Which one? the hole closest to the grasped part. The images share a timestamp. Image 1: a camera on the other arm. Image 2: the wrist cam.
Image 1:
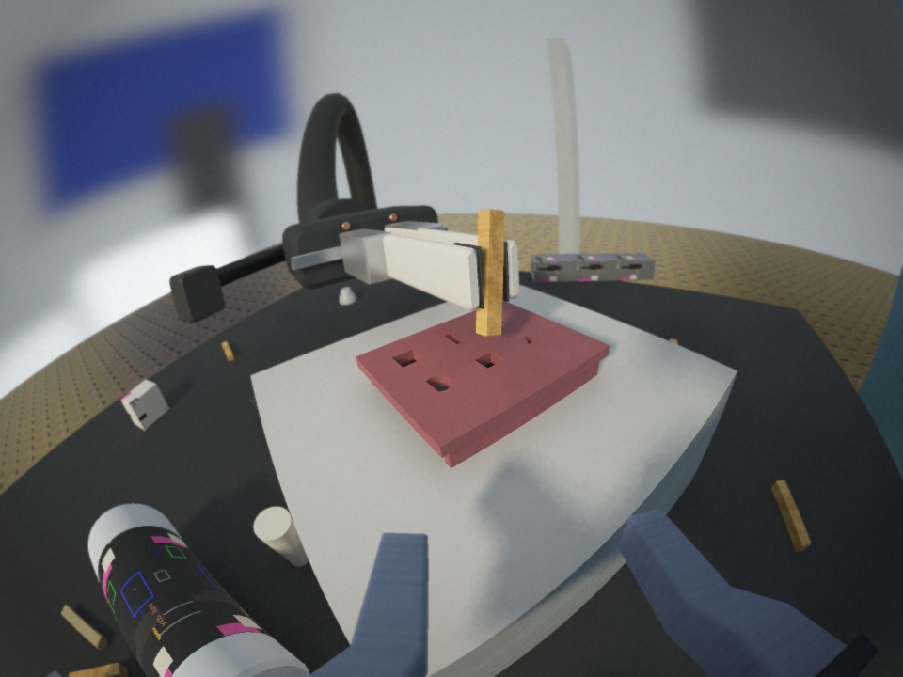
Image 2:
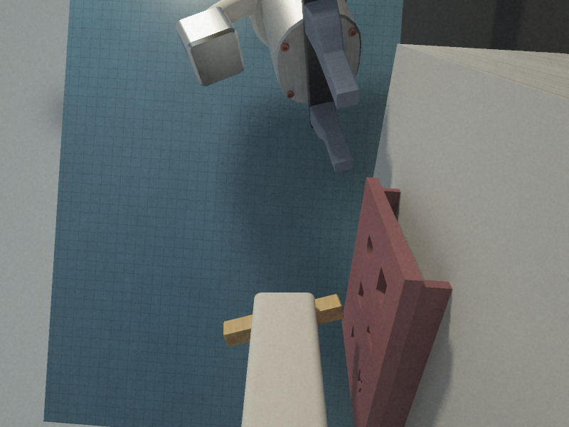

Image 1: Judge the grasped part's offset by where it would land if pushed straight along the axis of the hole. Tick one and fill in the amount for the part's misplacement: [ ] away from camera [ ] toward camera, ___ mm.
Away from camera, 5.4 mm
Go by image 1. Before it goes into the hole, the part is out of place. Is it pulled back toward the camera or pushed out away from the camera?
Pushed out
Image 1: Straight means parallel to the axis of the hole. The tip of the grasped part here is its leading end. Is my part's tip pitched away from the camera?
No.
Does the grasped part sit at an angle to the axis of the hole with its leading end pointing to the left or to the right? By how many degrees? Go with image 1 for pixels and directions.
5° left
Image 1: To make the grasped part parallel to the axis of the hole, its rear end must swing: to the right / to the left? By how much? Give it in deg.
5° left
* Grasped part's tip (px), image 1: (488, 334)
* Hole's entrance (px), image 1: (489, 359)
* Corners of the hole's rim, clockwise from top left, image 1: (474, 359), (490, 352), (503, 359), (487, 367)
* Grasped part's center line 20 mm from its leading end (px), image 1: (489, 283)
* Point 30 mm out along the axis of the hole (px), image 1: (484, 286)
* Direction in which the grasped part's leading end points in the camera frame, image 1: [-0.01, 0.98, 0.21]
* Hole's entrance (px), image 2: (360, 293)
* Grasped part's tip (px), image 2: (340, 305)
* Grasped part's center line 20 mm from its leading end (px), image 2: (292, 317)
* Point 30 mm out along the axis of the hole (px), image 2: (287, 288)
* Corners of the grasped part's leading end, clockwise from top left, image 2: (337, 295), (341, 305), (343, 316), (339, 305)
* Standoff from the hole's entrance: 8.0 mm
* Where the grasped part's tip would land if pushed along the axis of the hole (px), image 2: (360, 307)
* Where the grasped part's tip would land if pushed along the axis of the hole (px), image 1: (489, 352)
